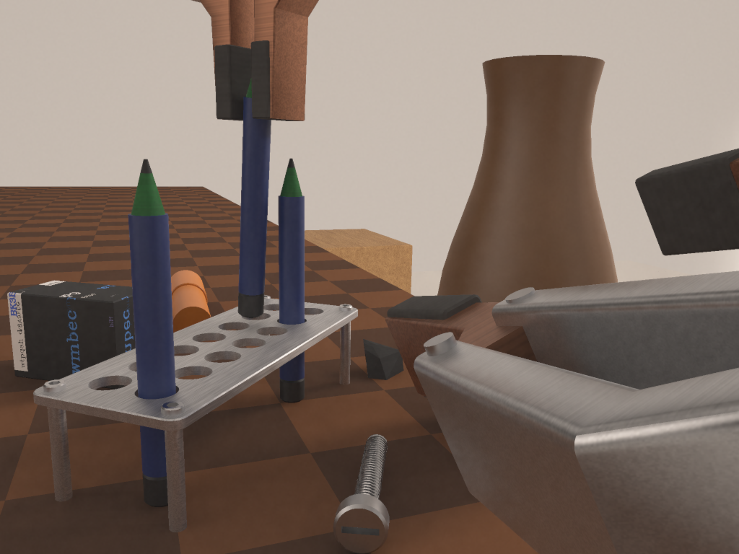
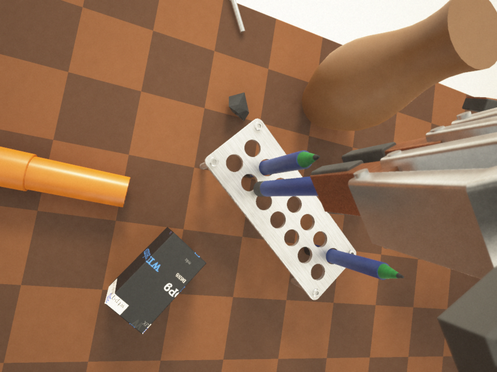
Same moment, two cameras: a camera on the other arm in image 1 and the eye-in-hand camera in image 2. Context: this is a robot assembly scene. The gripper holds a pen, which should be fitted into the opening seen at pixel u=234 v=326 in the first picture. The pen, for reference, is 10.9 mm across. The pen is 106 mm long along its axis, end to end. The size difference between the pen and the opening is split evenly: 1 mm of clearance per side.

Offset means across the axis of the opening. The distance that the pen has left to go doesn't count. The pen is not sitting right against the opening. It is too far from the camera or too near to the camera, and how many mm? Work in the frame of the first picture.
Too far from the camera, by 7.6 mm.

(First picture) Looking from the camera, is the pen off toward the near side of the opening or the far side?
Far side

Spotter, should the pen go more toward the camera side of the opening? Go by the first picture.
Yes

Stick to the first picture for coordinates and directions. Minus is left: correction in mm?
-7.0 mm

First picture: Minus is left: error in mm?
7.0 mm

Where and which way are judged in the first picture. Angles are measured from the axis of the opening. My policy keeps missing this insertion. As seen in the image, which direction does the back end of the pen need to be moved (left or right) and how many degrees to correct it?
Left, 2.6 degrees

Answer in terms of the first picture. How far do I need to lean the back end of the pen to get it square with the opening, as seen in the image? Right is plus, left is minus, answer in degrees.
-2.6°

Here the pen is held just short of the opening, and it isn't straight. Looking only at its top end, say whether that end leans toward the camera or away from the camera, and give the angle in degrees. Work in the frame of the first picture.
Toward the camera, 6.7°

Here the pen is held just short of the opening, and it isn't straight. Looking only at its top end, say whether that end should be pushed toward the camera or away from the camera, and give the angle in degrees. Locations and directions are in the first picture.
Away from the camera, 6.7°

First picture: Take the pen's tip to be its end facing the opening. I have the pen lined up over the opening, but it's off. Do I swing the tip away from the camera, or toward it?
Toward the camera.
